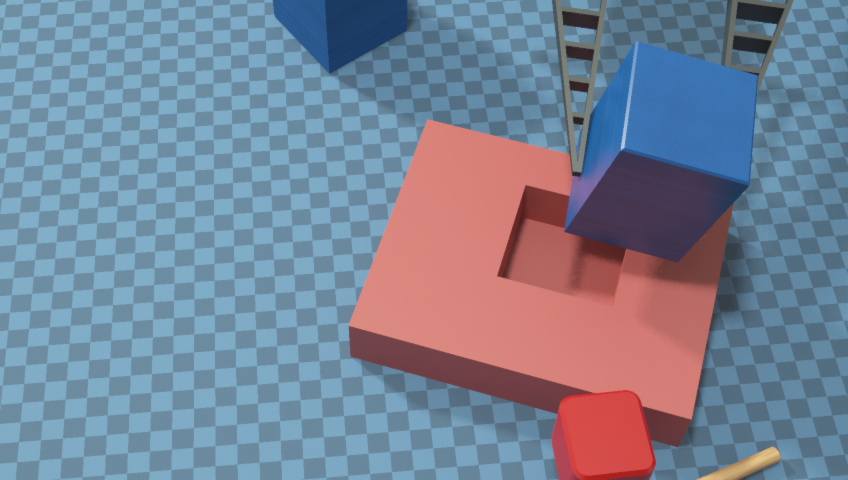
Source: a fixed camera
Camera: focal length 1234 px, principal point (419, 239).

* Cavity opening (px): (567, 243)
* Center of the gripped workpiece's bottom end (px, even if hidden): (627, 197)
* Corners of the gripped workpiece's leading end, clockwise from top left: (580, 135), (685, 164), (675, 261), (565, 231)
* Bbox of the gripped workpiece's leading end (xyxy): [565, 135, 685, 261]
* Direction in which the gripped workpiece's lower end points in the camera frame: [-0.19, 0.42, 0.89]
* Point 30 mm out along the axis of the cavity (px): (576, 201)
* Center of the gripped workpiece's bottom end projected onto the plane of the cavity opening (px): (618, 230)
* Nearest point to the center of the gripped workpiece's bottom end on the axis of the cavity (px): (575, 210)
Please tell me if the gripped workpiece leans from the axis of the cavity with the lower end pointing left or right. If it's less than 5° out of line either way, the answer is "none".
Left
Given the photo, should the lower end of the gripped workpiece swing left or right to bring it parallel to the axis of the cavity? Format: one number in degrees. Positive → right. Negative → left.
12
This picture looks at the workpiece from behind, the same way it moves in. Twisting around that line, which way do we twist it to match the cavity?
Clockwise.
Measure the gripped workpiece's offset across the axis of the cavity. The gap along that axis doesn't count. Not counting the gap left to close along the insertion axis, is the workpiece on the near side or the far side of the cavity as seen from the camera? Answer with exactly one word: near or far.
far
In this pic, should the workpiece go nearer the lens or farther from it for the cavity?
Nearer
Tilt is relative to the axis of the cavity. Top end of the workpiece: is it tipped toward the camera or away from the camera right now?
toward
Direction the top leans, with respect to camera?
Toward the camera.
